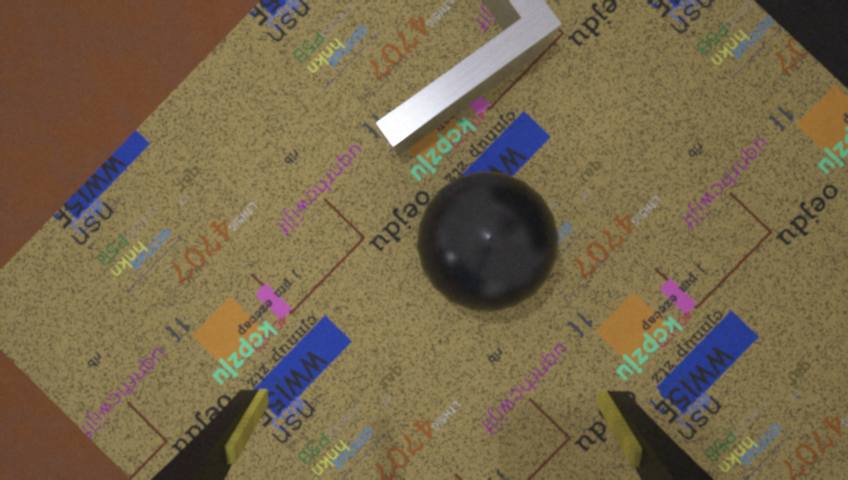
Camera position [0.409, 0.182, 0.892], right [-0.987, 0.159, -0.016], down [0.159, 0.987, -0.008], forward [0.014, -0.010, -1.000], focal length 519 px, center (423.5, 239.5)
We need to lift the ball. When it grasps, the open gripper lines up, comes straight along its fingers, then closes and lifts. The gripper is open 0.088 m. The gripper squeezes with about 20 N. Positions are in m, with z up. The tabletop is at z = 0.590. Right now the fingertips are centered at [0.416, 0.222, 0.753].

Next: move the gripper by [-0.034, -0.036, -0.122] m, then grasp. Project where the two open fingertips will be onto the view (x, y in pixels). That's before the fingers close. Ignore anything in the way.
[400, 244] and [576, 244]

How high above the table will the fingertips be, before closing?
0.041 m

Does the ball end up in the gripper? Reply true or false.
true
